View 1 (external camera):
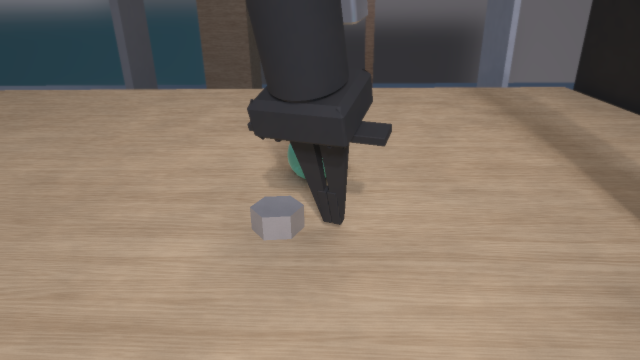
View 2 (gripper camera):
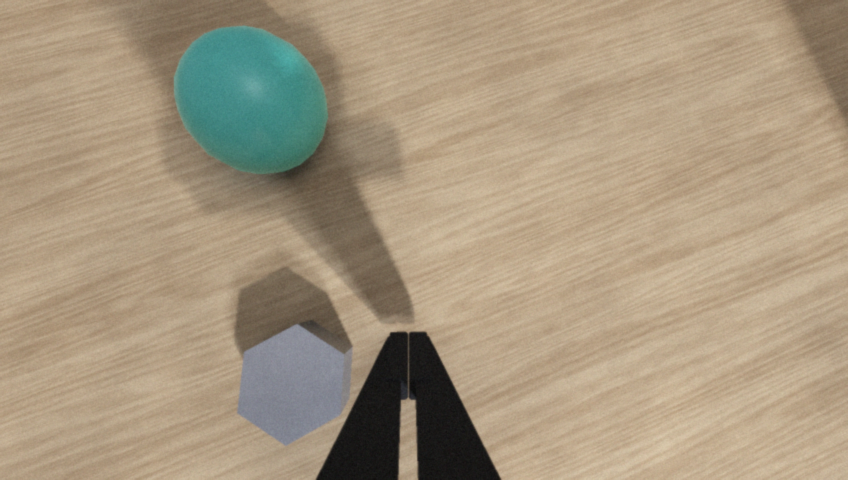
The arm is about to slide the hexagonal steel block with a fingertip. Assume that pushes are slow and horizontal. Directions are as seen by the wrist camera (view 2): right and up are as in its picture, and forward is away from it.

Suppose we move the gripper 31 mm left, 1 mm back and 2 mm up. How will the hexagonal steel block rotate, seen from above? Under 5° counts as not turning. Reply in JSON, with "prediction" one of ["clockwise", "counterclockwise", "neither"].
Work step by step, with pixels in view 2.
The push goes from [408, 340] to [329, 336].
In view 2, it goes mostly left.
The center of mass is at [300, 376].
The push's line passes above the center of mass.
Pushing left, above the center of mass, turns it counterclockwise.
Answer: {"prediction": "counterclockwise"}

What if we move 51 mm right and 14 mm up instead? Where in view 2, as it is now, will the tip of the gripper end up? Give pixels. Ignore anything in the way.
[537, 304]

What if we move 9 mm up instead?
[408, 315]

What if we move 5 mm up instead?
[408, 327]

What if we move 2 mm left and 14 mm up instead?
[403, 304]

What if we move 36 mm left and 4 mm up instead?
[317, 329]

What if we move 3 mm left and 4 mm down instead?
[399, 349]
